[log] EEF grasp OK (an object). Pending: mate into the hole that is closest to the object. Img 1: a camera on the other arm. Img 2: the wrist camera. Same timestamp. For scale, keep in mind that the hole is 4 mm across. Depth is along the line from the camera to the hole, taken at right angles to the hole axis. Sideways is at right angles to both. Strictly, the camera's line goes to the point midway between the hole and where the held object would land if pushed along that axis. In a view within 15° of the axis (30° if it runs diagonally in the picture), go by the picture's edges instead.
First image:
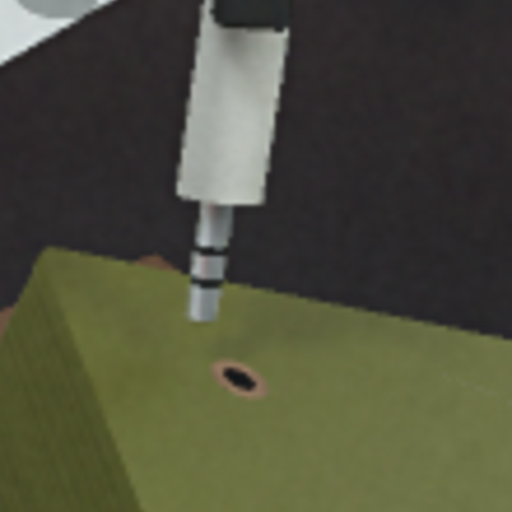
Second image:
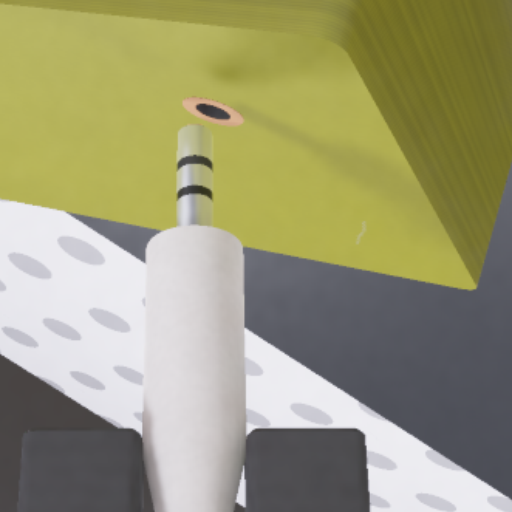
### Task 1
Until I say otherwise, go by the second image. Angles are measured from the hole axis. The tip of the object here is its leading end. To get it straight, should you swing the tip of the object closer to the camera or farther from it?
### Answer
closer
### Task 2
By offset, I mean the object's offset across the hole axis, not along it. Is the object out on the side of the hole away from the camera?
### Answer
No
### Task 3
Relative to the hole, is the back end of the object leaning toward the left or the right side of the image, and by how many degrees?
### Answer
Toward the right side, 14.5 degrees
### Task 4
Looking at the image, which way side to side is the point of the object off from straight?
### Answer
Left
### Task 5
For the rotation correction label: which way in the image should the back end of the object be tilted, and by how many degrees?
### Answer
Left, 14.5°
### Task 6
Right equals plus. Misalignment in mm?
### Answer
-1 mm
